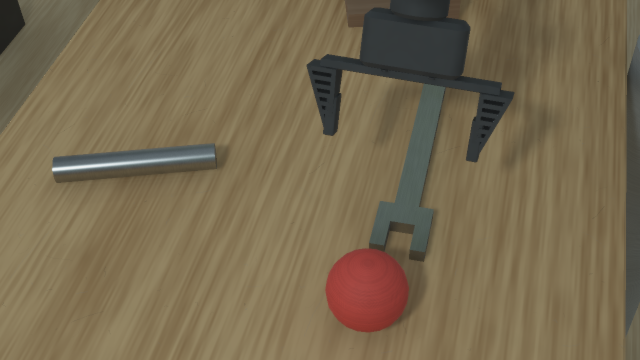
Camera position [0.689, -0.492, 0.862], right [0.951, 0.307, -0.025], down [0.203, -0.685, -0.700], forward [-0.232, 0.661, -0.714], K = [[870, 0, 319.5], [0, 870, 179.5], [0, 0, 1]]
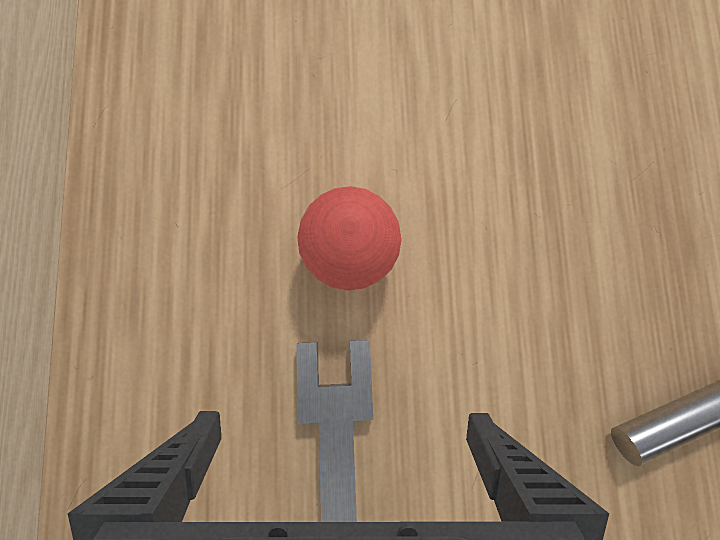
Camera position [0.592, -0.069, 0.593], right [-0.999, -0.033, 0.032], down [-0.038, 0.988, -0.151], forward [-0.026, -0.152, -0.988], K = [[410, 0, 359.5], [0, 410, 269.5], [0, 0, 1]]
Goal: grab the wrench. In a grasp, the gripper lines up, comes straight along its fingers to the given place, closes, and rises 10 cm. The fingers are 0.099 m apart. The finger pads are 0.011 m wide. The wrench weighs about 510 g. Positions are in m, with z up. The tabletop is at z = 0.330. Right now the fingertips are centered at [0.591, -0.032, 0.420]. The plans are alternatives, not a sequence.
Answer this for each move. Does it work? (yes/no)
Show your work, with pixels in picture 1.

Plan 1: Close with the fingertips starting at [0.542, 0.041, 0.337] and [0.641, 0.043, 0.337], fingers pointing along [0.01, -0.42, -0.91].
Open fingertips: [361, 148] and [474, 169]
Their height above the table: 0.007 m
Way in: clear.
The fingers overlap it by 0.008 m from their tips.
Width at the pads: 0.020 m
Once gripped, the pads press on it head-on.
Weight: about 510 g
Center of mass: [418, 157]
The pads can hold that.
Answer: yes

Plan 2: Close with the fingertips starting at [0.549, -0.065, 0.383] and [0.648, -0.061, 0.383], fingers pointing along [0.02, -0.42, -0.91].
Open fingertips: [332, 198] and [463, 222]
Their height above the table: 0.053 m
Way in: clear.
Between the pads: nothing. They close 0.093 m to the side of it.
Answer: no

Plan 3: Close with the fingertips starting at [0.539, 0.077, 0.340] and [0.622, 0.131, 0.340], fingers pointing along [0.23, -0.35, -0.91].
Open fingertips: [369, 118] and [472, 98]
Their height above the table: 0.010 m
Way in: clear.
The fingers overlap it by 0.005 m from their tips.
They meet a corner or a slope.
That's too steep for friction to hold.
Answer: no

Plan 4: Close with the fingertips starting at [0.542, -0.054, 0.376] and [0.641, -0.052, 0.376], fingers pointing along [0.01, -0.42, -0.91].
Open fingertips: [329, 192] and [456, 217]
Their height above the table: 0.046 m
Way in: clear.
Between the pads: nothing. They close 0.035 m short of it.
Answer: no
